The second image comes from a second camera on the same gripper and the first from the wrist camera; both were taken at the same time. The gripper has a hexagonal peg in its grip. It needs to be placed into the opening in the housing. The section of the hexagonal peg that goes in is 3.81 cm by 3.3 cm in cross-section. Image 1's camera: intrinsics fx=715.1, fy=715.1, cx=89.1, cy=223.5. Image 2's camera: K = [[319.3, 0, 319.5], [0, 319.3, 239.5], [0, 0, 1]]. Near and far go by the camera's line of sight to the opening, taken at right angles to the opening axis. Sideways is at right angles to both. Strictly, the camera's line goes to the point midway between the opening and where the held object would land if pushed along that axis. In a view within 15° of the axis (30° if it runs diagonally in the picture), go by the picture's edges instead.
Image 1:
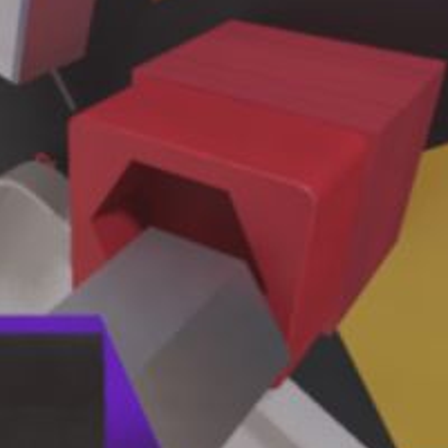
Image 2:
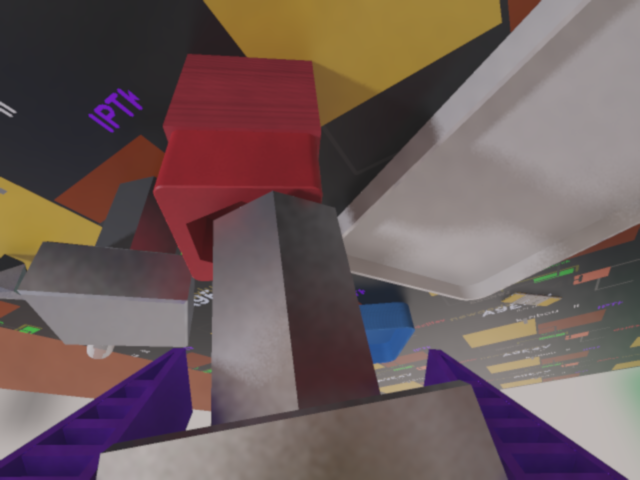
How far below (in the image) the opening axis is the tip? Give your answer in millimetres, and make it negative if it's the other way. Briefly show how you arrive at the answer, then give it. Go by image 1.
Tip at (197, 315), opening at (172, 253)
Gap along the axis ≈ 2.1 mm
Pushed straight in, it lands at (202, 309)
Its miss has a component of 61.4 px toward the bottom of the picture
Scale that way ≈ 5.46 px/mm
Offset = 61.4 / 5.46 = 11.2 mm
Answer: 11.2

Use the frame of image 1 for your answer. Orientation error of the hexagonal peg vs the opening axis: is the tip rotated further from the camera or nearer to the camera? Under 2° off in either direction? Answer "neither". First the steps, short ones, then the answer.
Tip at (197, 315)
10 mm back along its center line: (165, 347)
If it were straight, that would be at (168, 344)
The difference has a component of 3.9 px further from the camera
At about 3.73 px/mm, that's 3.9 / 3.73 = 1.0 mm
Its tail end leans asin(1.0 / 10) = 6° that way, so its tip points nearer to the camera
Answer: Nearer

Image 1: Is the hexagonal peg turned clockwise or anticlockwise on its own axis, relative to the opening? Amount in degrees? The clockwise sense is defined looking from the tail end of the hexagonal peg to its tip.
Anticlockwise, 3°

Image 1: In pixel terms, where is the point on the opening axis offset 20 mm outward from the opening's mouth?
(108, 309)

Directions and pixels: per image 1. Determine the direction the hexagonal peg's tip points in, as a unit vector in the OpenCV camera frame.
[0.64, -0.49, 0.60]

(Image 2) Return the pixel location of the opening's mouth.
(248, 242)

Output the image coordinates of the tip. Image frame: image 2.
(278, 233)

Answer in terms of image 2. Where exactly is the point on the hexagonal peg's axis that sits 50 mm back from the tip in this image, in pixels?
(300, 425)

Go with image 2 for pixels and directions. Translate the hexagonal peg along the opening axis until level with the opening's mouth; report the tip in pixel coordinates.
(278, 228)
